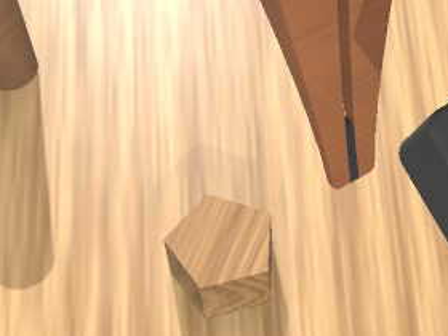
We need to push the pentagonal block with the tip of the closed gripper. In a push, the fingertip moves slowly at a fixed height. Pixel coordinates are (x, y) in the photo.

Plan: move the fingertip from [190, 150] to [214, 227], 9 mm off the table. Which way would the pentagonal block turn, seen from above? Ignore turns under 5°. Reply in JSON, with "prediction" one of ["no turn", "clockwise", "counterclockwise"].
{"prediction": "no turn"}

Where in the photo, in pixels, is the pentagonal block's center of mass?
[224, 257]

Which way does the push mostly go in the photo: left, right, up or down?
down
